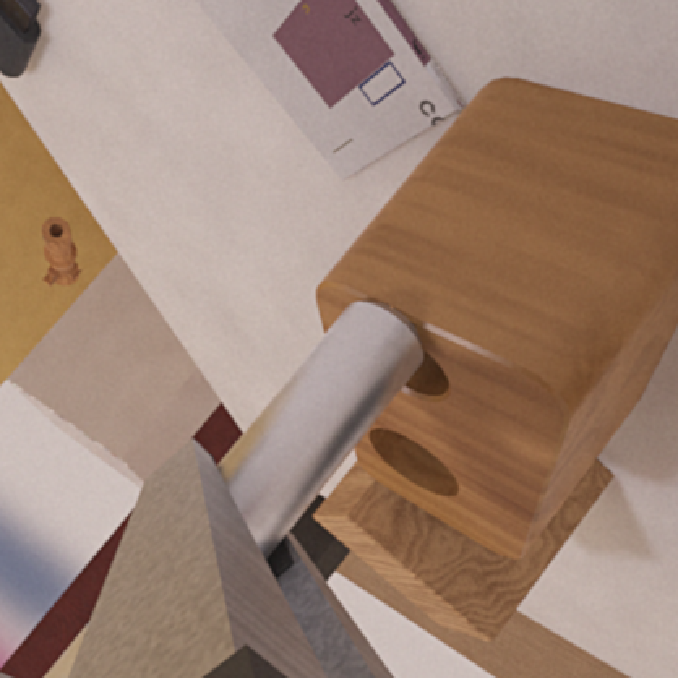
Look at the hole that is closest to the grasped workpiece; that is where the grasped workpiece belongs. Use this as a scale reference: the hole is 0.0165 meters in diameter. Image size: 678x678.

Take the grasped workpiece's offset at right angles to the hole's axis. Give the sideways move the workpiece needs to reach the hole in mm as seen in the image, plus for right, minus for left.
+6 mm

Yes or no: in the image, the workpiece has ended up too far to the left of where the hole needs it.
Yes

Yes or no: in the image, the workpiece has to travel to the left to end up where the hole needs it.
No

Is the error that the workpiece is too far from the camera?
No
